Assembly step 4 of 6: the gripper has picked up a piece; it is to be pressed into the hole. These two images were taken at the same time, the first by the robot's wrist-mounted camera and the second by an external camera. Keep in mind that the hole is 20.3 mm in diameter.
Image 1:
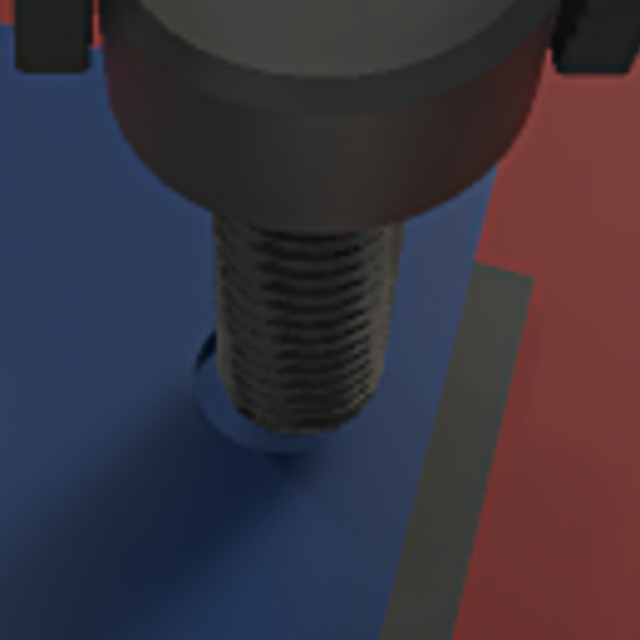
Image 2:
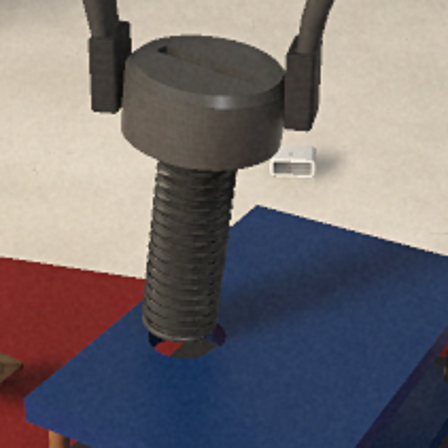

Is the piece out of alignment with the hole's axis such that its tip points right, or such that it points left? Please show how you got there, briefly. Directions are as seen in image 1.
Tip at x=298, y=367
50 mm back along its center line: x=315, y=96
If it were straight, that would be at x=377, y=101
The difference has a component of 61.0 px left
At about 11.0 px/mm, that's 61.0 / 11.0 = 5.5 mm
Its rear end leans asin(5.5 / 50) = 6° that way, so its tip points right
Answer: right
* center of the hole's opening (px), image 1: x=276, y=379
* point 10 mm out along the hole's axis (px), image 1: x=287, y=338
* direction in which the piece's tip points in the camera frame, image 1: [0.12, 0.45, 0.88]
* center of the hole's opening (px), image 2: x=187, y=336
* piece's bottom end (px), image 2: x=178, y=321
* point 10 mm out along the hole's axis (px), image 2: x=186, y=303
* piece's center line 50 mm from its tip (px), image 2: x=198, y=151
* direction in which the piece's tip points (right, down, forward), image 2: [-0.12, 0.83, 0.54]
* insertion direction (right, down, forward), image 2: [-0.01, 0.86, 0.51]
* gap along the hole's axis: 3.8 mm
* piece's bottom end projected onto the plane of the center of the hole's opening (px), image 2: x=179, y=334
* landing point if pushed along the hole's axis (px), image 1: x=294, y=382
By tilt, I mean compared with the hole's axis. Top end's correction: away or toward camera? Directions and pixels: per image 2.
away
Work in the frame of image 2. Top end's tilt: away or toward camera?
toward
